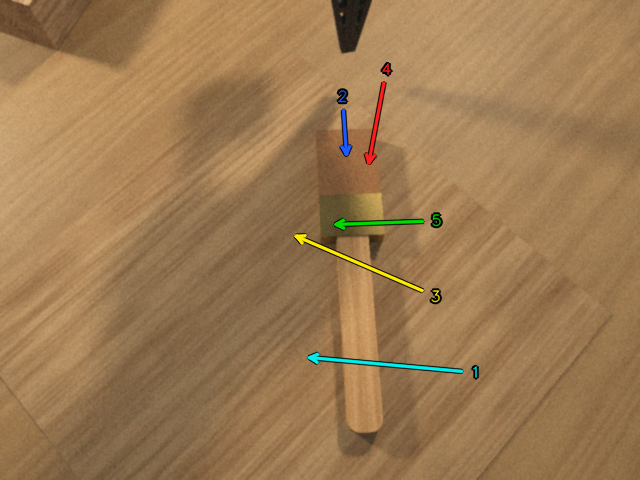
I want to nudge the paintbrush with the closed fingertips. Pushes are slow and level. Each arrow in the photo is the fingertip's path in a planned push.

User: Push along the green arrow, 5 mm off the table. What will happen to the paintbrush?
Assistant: It slides, and turns counterclockwise by about 20° (seen from above).
